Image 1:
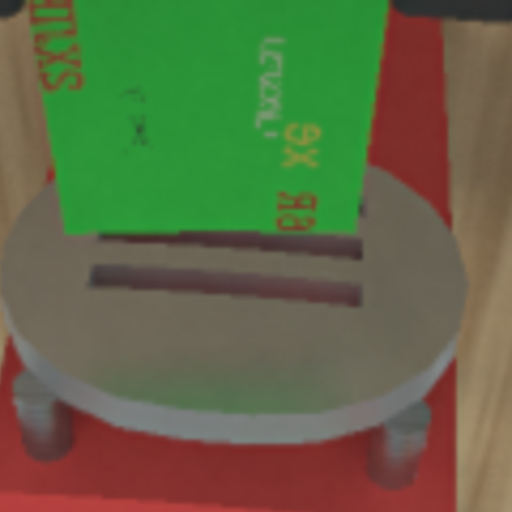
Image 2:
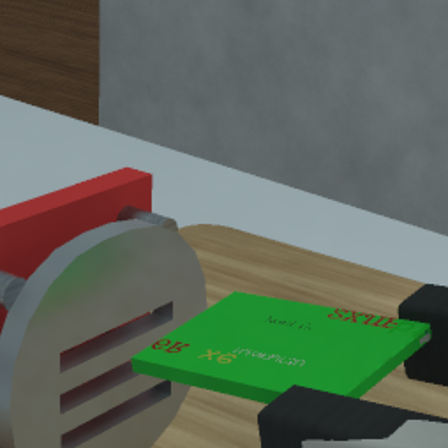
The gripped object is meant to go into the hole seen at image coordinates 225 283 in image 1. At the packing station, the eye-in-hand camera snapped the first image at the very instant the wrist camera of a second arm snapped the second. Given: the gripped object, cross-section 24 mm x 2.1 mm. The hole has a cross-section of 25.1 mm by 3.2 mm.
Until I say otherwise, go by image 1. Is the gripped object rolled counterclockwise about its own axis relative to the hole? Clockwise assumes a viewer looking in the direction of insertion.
yes

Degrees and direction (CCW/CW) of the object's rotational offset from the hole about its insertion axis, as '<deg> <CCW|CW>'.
5 CCW

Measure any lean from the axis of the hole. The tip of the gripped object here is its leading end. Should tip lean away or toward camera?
toward

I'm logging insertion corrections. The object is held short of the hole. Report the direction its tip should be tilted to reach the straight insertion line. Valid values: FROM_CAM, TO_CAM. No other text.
TO_CAM

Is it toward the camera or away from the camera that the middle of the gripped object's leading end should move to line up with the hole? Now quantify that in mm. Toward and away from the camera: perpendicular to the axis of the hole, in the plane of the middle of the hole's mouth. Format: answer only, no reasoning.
away, 4.2 mm

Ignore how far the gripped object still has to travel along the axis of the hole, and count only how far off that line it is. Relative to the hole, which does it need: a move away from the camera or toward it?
away
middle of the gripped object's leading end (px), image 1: (210, 223)
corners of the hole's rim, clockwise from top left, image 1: (91, 263), (362, 283), (361, 307), (87, 287)
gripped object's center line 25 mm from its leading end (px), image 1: (207, 7)
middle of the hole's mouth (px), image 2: (119, 335)
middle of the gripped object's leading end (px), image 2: (185, 329)
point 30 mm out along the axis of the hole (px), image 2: (288, 403)
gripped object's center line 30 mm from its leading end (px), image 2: (371, 366)
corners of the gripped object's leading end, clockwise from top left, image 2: (129, 357), (233, 291), (235, 304), (132, 371)
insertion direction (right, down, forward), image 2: [-0.72, -0.19, 0.66]
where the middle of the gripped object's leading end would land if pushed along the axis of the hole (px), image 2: (124, 306)
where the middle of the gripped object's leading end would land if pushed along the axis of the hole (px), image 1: (208, 313)
